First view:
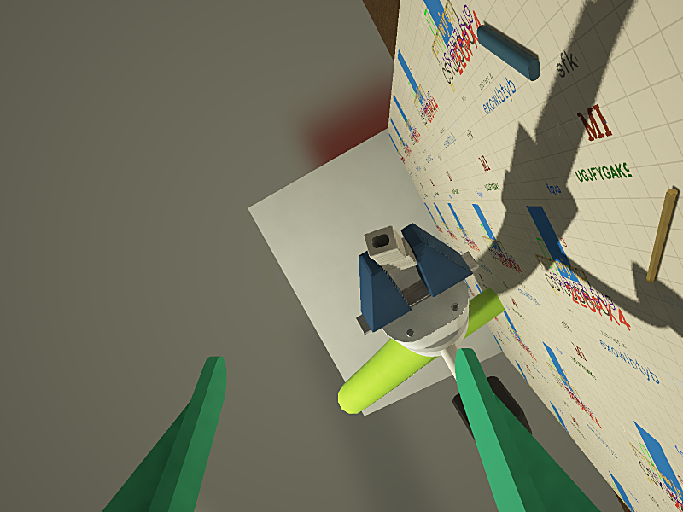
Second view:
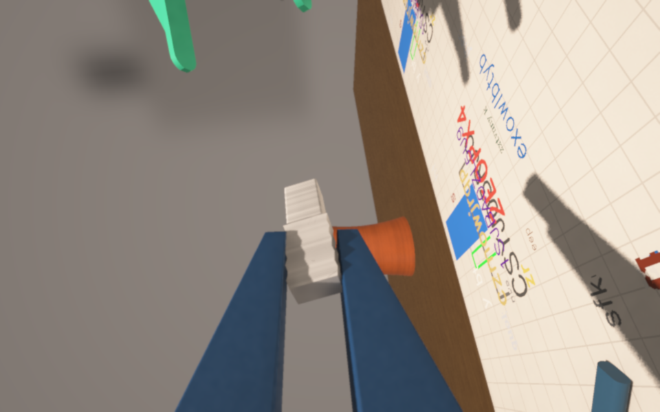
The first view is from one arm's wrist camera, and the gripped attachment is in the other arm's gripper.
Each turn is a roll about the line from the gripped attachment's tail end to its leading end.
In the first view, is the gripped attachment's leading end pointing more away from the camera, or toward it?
Toward
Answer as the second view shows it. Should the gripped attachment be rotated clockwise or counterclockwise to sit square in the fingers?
Clockwise
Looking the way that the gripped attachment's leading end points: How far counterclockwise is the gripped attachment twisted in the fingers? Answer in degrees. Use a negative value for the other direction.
+16
